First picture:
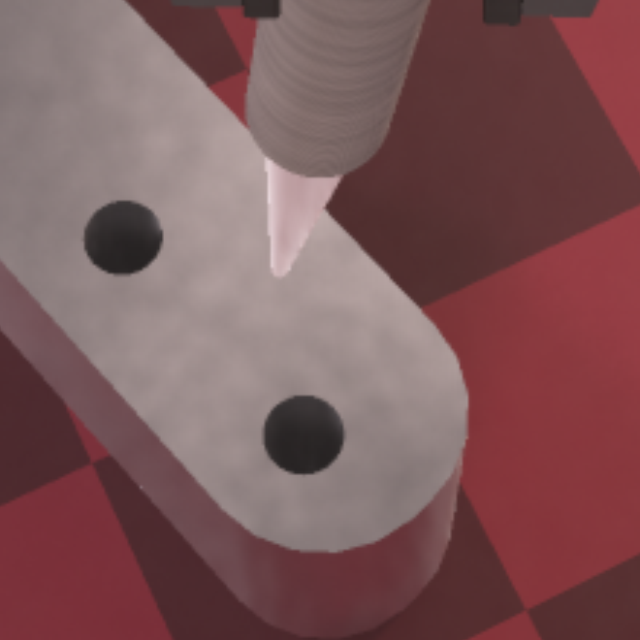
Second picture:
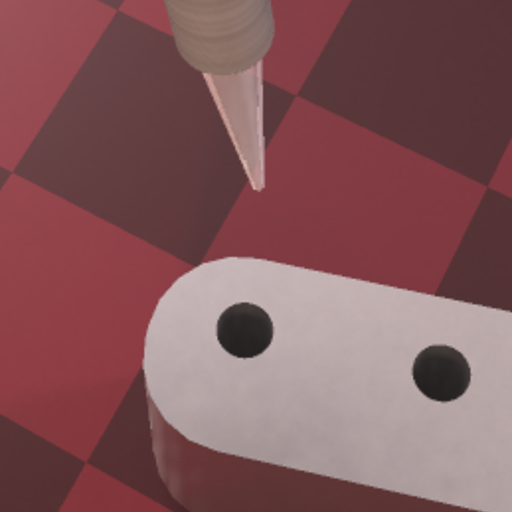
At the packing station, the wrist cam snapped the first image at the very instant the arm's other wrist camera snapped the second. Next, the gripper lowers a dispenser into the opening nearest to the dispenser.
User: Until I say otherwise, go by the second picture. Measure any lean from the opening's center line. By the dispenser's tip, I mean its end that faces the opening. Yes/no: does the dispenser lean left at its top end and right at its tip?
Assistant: yes
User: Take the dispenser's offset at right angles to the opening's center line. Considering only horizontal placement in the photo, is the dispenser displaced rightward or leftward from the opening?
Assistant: It's displaced rightward.
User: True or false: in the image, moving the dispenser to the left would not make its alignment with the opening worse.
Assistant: True
